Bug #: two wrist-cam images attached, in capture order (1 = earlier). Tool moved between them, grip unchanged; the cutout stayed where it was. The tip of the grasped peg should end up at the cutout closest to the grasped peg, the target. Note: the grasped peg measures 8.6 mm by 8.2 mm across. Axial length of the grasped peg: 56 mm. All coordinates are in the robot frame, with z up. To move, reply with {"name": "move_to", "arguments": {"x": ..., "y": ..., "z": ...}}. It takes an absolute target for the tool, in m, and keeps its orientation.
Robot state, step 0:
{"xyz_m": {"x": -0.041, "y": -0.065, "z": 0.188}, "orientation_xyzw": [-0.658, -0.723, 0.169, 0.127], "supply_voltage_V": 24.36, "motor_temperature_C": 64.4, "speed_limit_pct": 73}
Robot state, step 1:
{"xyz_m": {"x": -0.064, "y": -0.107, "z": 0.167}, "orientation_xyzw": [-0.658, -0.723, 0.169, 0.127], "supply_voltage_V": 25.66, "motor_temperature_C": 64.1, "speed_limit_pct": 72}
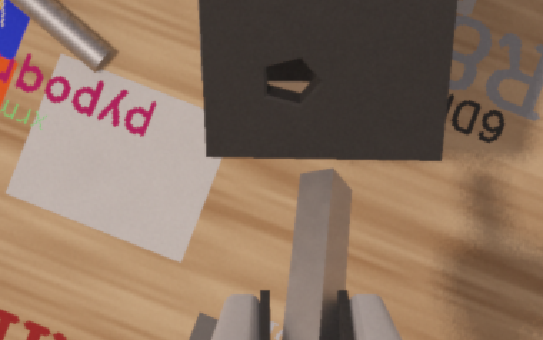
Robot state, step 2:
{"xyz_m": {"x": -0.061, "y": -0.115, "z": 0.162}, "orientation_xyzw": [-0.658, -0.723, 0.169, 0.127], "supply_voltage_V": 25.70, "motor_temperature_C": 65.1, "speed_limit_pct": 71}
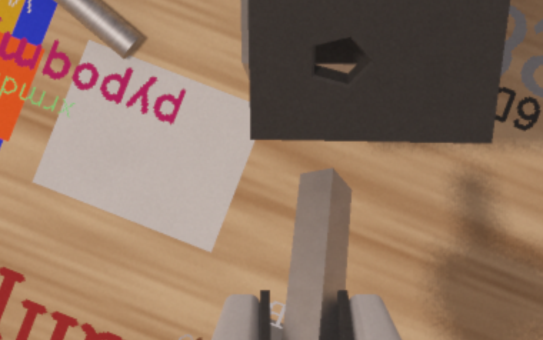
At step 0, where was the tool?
{"x": -0.041, "y": -0.065, "z": 0.188}
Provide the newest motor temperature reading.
65.1 C
